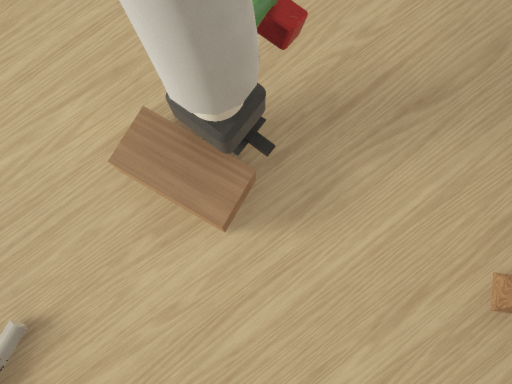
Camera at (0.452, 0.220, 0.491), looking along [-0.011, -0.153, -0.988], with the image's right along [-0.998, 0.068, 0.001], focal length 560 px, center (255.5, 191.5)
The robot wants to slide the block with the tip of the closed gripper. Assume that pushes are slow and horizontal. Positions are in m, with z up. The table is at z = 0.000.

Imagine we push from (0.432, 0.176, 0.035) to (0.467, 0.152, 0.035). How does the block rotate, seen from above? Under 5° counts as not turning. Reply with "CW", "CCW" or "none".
none
